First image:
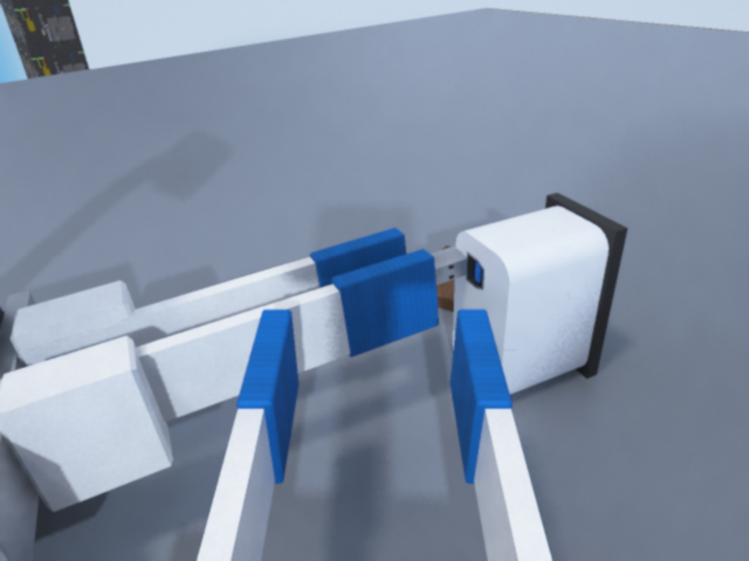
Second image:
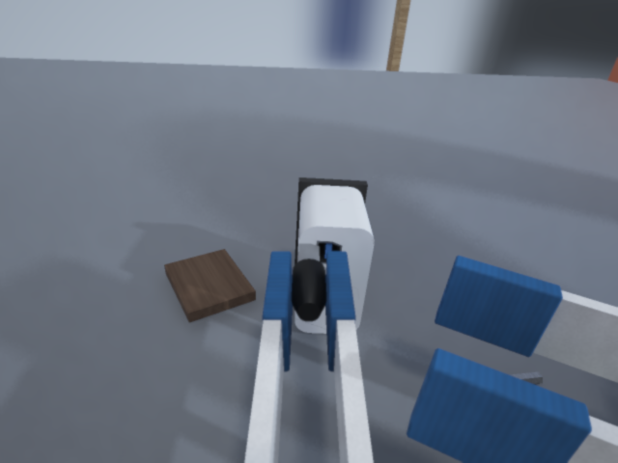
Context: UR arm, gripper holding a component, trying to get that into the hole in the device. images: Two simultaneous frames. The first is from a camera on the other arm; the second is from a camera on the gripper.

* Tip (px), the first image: [461, 261]
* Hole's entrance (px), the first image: [475, 272]
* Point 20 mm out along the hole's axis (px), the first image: [416, 290]
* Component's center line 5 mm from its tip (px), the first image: [447, 266]
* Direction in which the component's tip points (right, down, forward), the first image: [0.90, -0.30, 0.31]
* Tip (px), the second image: [309, 252]
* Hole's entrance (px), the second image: [328, 252]
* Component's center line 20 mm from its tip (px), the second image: [309, 288]
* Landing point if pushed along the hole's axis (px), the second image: [308, 251]
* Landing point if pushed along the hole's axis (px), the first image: [462, 261]

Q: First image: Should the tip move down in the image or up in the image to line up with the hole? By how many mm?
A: 4 mm down

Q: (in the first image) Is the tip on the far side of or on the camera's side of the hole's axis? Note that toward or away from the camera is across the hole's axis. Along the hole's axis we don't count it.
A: Far side

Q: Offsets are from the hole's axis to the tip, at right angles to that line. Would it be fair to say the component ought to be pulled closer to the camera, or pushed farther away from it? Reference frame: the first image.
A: pulled

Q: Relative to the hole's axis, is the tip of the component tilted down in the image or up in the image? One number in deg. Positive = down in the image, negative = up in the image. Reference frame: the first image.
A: -2

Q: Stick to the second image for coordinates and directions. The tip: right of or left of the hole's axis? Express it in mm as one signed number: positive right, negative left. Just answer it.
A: -7

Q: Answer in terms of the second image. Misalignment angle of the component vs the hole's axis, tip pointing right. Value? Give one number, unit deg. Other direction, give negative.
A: 0
